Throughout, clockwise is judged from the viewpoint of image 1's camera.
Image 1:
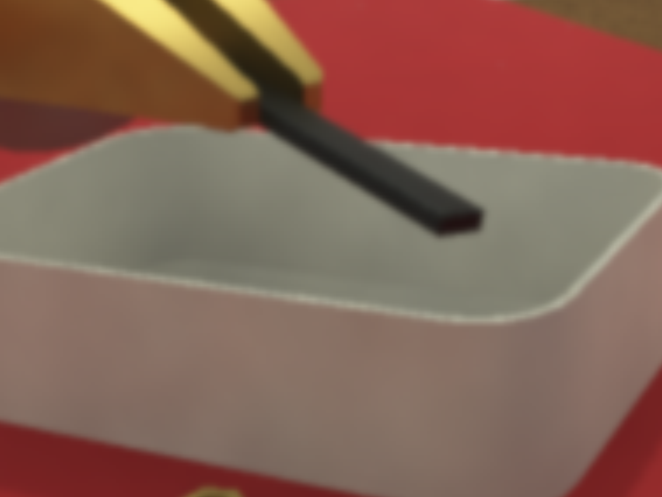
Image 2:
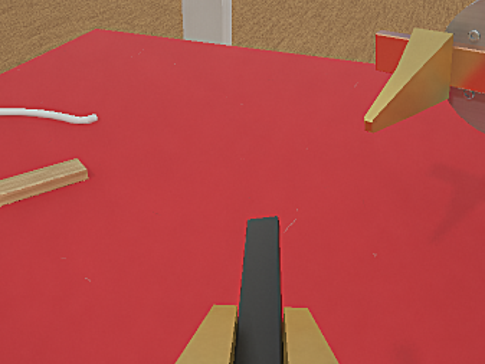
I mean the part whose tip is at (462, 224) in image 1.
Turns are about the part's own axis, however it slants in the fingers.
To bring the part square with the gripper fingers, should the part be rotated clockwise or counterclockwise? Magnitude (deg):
Counterclockwise, 10°
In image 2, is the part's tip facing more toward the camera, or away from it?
Away
